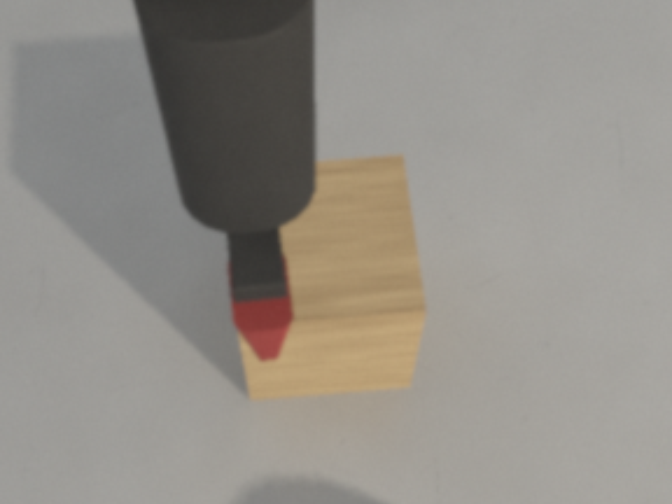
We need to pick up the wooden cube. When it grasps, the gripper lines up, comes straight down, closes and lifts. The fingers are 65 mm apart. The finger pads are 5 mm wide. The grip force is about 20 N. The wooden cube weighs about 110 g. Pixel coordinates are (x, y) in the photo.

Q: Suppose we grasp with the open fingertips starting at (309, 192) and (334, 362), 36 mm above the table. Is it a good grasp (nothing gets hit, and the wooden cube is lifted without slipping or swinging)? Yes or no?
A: Yes
